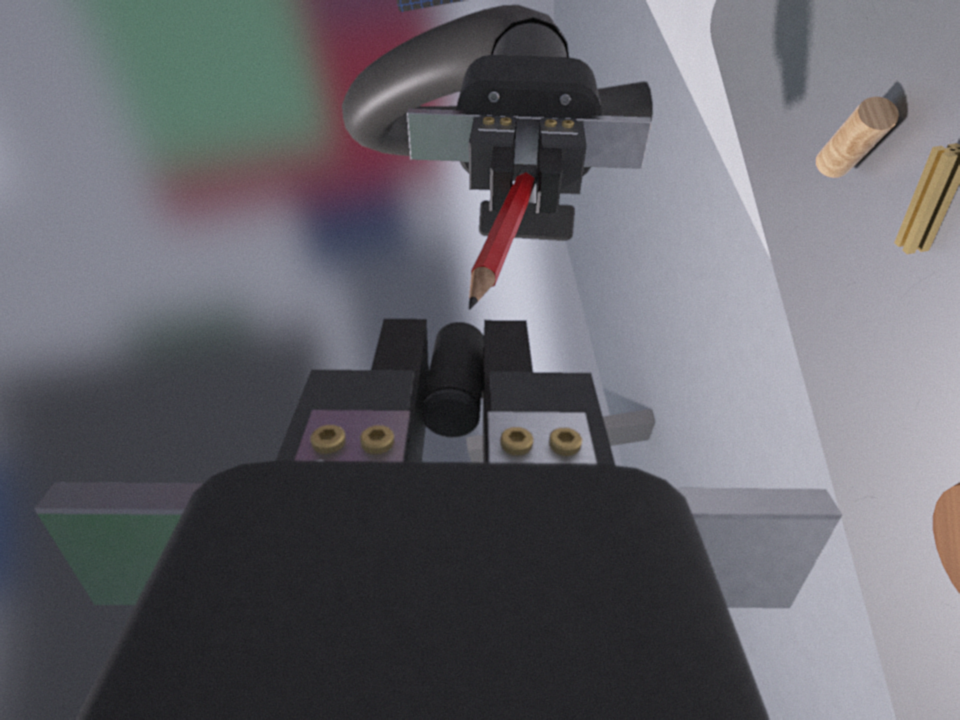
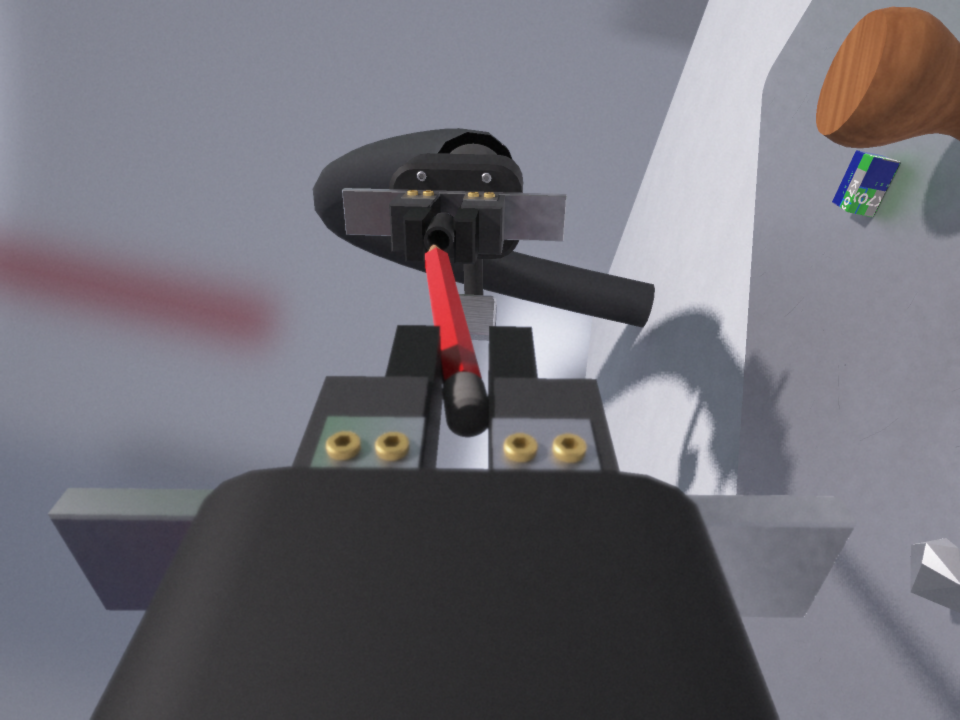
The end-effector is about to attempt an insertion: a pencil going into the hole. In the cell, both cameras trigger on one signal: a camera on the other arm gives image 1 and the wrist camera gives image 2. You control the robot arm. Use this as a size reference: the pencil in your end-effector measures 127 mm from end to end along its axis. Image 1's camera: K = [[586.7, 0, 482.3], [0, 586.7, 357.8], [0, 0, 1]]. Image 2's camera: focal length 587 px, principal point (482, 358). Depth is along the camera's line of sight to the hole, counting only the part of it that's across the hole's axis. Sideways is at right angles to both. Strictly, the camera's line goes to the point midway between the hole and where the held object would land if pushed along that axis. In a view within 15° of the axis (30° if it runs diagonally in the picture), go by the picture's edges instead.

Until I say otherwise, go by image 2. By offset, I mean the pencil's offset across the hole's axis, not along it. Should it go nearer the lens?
No

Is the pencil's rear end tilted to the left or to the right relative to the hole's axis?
Right

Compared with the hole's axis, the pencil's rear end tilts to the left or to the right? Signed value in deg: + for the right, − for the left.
+8
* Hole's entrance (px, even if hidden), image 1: (460, 343)
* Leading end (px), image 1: (469, 308)
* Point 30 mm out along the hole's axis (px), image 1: (468, 286)
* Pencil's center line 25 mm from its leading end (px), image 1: (486, 270)
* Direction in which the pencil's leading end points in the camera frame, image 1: [-0.20, 0.56, -0.80]
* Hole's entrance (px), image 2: (438, 241)
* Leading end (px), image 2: (433, 245)
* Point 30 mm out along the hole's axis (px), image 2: (431, 261)
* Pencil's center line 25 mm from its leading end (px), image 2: (437, 264)
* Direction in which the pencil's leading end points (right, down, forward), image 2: [-0.13, -0.44, 0.89]
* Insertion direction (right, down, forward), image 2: [0.02, -0.44, 0.90]
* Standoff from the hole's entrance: 0.0266 m
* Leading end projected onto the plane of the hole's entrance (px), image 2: (439, 228)
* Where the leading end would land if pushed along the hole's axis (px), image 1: (463, 361)
